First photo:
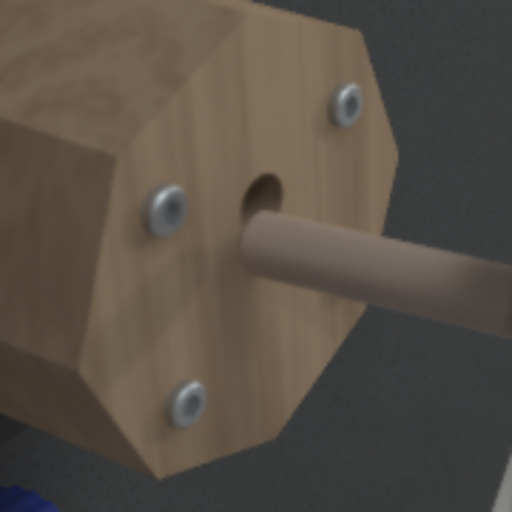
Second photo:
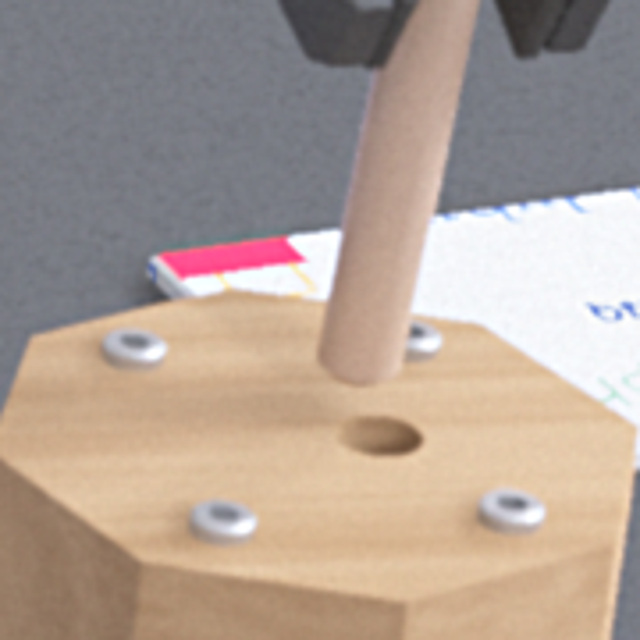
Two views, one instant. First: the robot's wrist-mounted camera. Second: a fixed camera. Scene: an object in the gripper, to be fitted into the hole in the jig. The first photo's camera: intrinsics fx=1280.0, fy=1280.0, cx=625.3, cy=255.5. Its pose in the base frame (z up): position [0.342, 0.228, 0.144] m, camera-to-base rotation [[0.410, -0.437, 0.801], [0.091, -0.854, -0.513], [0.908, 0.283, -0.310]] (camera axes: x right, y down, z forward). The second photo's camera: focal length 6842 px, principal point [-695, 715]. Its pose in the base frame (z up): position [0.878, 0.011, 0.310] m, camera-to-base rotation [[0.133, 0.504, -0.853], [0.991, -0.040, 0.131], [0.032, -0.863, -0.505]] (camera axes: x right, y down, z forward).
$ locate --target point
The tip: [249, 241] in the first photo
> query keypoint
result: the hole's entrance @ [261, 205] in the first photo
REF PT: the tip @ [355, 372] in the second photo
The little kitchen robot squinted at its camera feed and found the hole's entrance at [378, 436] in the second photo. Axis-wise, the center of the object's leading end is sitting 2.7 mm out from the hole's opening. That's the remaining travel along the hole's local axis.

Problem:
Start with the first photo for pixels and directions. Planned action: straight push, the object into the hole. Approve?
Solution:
No. Swing the object's back end 5.1 degrees down in the image and 2.3 degrees toward the camera, pivoting on its tip. Move the object 3.8 mm up in the image and 3.9 mm away from the camera. Then push it straight in.
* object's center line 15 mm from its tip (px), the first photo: [385, 272]
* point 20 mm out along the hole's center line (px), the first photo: [430, 261]
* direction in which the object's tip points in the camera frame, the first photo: [-0.94, -0.20, 0.26]
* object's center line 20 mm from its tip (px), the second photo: [402, 146]
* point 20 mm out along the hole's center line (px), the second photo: [408, 199]
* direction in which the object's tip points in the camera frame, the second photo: [-0.09, 0.82, 0.57]
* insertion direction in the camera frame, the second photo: [-0.03, 0.86, 0.50]
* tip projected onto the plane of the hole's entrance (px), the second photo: [351, 403]
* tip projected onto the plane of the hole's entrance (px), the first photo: [227, 233]
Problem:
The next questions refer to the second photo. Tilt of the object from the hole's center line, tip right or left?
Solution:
left
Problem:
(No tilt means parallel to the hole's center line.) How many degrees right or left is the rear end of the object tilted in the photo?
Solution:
4.1° right.
